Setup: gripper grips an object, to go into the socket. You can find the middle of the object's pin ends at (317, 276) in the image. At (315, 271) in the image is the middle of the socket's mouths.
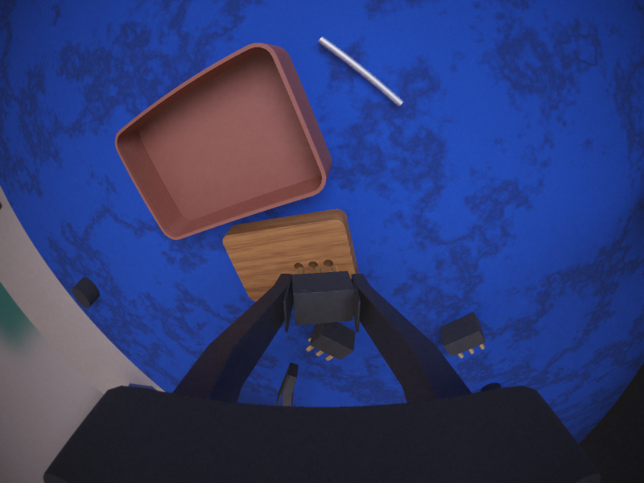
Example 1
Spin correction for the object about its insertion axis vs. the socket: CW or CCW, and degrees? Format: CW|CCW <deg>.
CCW 13.4
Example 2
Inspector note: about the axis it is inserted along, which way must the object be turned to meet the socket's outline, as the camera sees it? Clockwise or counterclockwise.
counterclockwise
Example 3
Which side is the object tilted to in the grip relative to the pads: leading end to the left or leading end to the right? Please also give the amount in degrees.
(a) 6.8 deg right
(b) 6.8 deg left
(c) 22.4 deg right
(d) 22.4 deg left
b
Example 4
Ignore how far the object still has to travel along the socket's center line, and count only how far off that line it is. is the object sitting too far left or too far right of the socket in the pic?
too far right
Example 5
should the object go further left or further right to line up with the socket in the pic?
further left
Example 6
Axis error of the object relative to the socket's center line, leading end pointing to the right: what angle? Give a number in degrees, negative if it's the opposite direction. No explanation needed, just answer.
-13.1
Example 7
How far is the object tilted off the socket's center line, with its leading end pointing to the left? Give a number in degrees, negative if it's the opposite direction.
13.1
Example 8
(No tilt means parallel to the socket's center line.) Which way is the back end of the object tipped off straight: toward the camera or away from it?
The back end is tipped toward the camera.
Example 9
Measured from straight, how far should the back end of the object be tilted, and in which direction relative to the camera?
11.0°, away from the camera
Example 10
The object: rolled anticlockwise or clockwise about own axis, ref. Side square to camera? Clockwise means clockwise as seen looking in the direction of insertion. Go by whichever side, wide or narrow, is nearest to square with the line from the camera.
clockwise
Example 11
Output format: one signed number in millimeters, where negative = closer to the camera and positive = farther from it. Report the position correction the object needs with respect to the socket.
9.6
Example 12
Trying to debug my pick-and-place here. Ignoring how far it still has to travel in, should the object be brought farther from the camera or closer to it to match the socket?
Farther
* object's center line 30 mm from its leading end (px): (322, 300)
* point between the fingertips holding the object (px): (321, 287)
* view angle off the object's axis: 32.8 deg
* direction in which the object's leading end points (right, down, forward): [-0.12, -0.43, 0.90]
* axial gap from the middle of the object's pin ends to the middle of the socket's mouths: 15.6 mm
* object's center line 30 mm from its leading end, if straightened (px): (310, 305)
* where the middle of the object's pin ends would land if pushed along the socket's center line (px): (320, 263)
